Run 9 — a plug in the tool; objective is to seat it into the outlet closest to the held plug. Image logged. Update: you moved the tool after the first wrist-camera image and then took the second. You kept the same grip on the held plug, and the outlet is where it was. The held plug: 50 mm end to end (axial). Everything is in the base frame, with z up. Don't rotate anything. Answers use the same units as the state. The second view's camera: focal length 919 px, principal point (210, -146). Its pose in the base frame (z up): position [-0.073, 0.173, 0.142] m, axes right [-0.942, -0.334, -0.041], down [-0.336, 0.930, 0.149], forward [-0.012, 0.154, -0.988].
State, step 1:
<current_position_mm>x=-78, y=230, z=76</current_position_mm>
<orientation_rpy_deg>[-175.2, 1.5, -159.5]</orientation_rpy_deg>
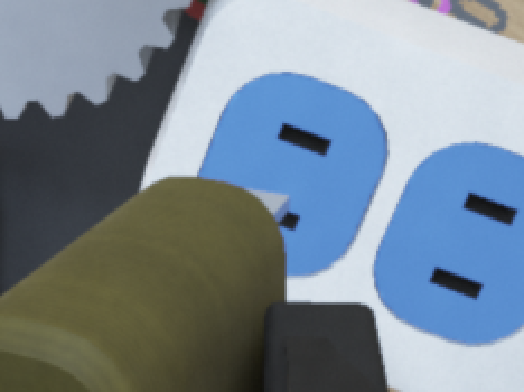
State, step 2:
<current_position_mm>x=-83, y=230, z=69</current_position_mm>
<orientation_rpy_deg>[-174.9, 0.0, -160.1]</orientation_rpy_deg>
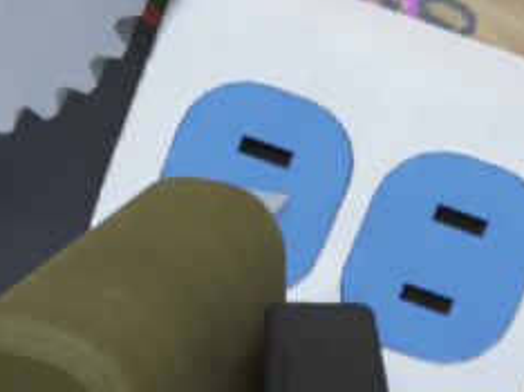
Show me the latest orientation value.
[-174.9, 0.0, -160.1]
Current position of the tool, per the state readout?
x=-83, y=230, z=69
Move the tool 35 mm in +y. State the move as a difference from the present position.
x=0, y=35, z=0
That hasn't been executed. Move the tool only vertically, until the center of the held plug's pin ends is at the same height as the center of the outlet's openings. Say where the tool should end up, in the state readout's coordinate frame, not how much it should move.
x=-83, y=230, z=46
